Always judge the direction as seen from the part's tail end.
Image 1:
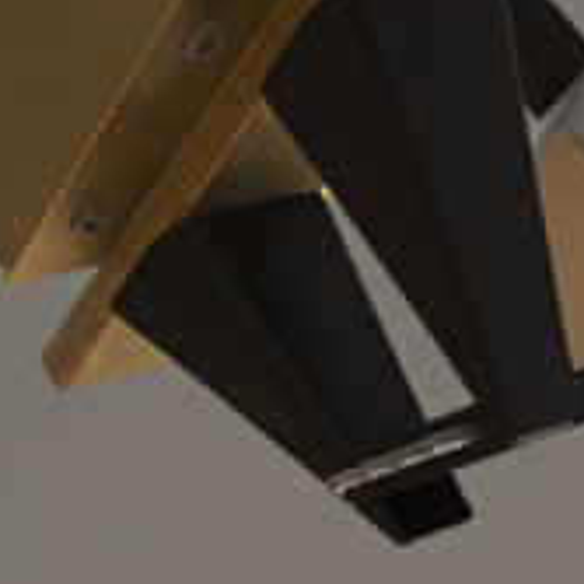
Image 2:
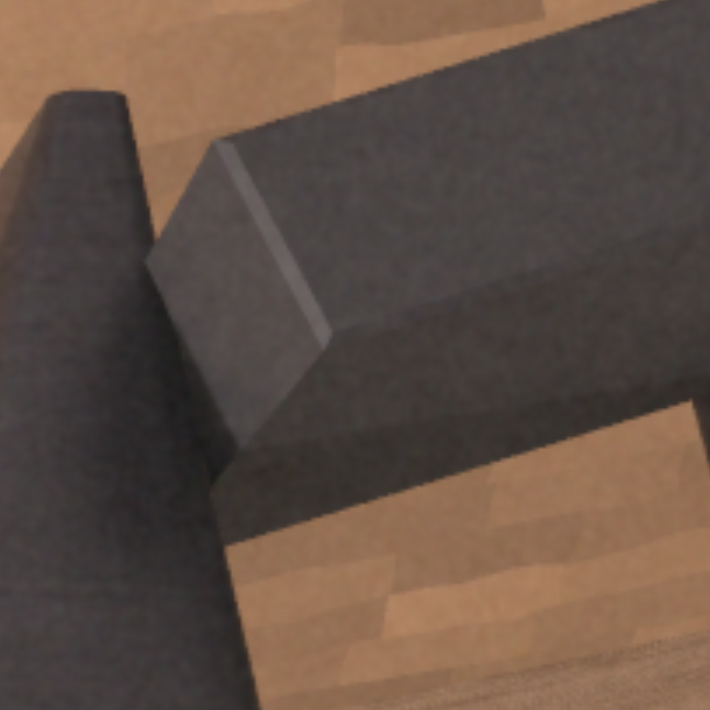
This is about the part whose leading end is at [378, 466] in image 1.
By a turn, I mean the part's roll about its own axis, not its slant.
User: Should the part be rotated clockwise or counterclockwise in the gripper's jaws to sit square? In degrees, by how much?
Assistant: Clockwise, 17°
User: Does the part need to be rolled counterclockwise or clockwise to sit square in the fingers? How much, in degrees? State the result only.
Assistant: Clockwise, 17°
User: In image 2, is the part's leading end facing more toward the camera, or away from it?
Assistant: Away
